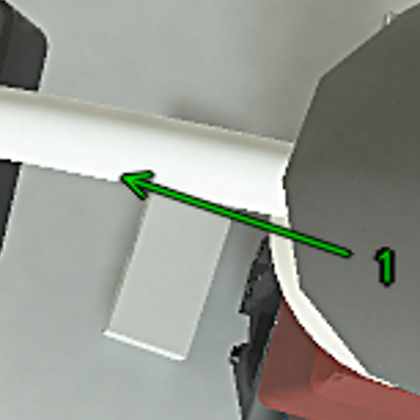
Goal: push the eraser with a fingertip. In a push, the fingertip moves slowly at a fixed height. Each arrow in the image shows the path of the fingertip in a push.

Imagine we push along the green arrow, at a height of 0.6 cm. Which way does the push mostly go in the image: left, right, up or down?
left

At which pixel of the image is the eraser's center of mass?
[175, 248]

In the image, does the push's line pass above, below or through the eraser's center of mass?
Above it

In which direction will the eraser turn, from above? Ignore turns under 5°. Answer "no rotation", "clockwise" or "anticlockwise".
anticlockwise
